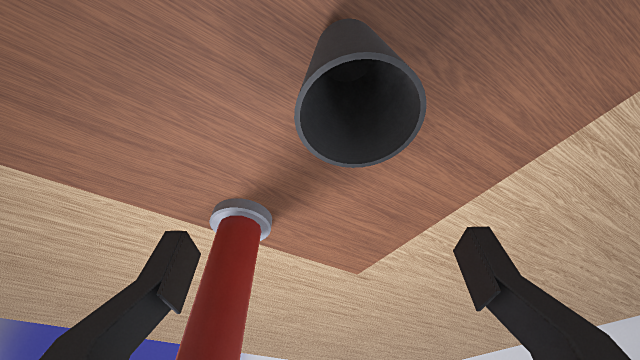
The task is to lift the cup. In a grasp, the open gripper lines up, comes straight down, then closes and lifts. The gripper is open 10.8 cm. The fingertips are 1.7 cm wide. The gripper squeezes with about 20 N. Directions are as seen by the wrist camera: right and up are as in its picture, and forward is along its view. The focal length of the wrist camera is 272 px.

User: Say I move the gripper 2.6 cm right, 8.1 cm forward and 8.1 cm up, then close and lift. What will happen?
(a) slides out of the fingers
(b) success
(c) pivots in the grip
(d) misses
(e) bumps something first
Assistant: b
